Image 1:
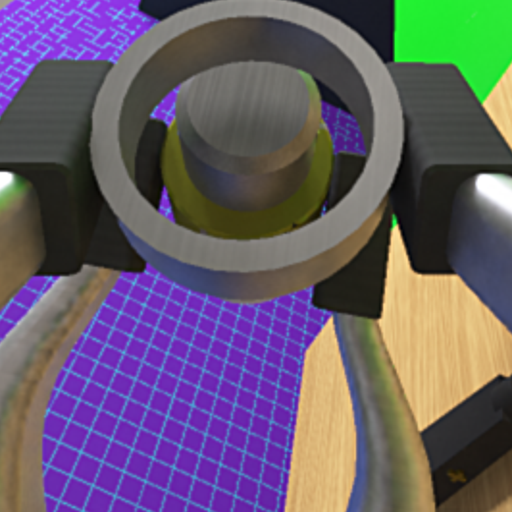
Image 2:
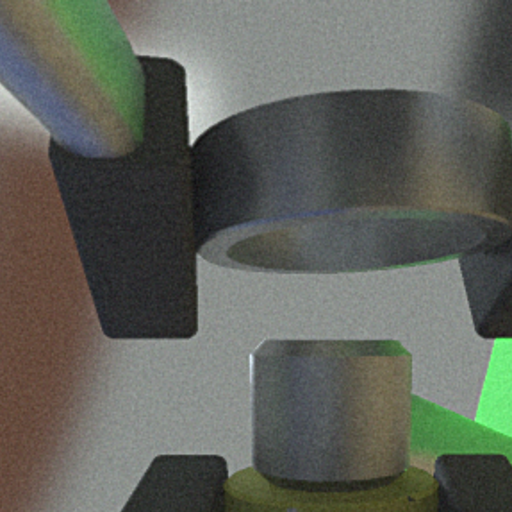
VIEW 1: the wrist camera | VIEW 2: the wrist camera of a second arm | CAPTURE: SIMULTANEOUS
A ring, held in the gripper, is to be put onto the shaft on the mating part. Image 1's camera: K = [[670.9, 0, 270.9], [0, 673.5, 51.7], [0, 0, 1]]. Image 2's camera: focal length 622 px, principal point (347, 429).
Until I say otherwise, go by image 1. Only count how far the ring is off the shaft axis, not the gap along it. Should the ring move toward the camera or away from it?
away

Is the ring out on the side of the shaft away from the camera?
No

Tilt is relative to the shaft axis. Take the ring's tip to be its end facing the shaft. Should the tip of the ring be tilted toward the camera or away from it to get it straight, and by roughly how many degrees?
Away from the camera, 3°

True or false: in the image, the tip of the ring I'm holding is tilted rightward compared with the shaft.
True
